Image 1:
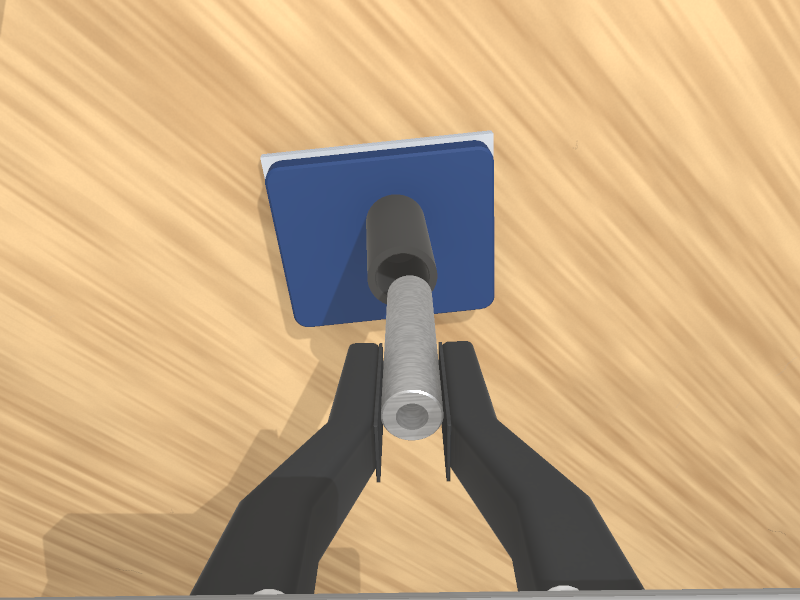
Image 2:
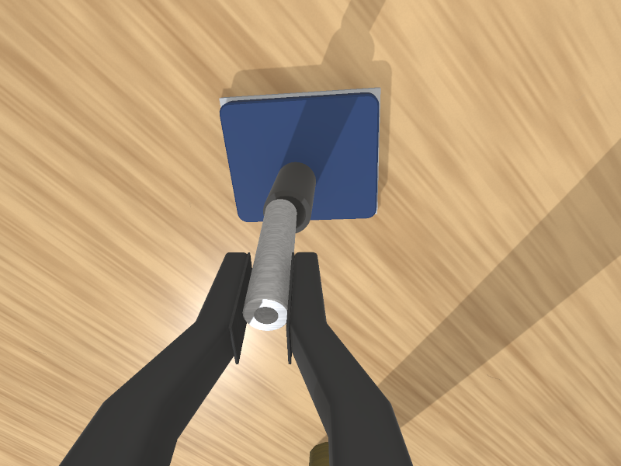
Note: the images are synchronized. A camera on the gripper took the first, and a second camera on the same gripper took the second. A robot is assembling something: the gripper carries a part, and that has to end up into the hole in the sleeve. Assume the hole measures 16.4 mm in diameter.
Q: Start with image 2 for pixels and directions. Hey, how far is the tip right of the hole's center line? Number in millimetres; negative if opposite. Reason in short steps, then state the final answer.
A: Tip at (281, 213), hole at (287, 213)
Gap along the axis ≈ 6.3 mm
Pushed straight in, it lands at (283, 207)
Its miss has a component of 5.7 px left
Scale that way ≈ 2.22 px/mm
Offset = 5.7 / 2.22 = 2.6 mm
Final answer: -2.6
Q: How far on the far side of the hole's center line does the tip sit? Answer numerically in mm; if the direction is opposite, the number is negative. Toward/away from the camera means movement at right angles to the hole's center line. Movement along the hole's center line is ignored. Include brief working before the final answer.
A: Image 2: tip at (281, 213), hole at (287, 213)
Image 1: tip at (409, 295), hole at (402, 277)
Let g be the gap along the axis, d the offset away from image 2's camera, and s the offset to the right in image 2
s ≈ -2.6 mm
In image 2 it looks 0.7 mm out along the axis: 0.44 g + 0.9 d + 0.02 s = 0.7
In image 1 it looks 5.8 mm out along the axis: 0.49 g - 0.8 d - 0.34 s = 5.8
Solving: g = 6.3 mm, d = -2.3 mm
Final answer: -2.3
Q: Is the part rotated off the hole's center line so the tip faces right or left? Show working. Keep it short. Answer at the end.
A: Tip at (281, 213)
50 mm back along its center line: (269, 292)
If it were straight, that would be at (258, 281)
The difference has a component of 13.6 px right
At about 3.23 px/mm, that's 13.6 / 3.23 = 4.2 mm
Its rear end leans asin(4.2 / 50) = 5° that way, so its tip points left
Final answer: left
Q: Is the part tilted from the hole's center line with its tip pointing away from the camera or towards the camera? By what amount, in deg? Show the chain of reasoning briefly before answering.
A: If it were straight, the part would be seen about 26° from end-on
It's seen about 30° from end-on
Its rear end leans 30 - 26 = 4° away from the camera, so its tip points towards the camera
Final answer: towards, 4°
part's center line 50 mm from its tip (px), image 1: (411, 390)
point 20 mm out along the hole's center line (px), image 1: (406, 311)
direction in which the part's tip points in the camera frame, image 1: [0.01, -0.45, 0.89]
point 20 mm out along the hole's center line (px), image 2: (281, 234)
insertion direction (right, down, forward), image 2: [0.06, -0.47, 0.88]
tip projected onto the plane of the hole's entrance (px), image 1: (408, 285)
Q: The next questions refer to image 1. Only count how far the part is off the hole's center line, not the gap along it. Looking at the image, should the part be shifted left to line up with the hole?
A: Yes
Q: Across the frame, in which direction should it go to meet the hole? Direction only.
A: left
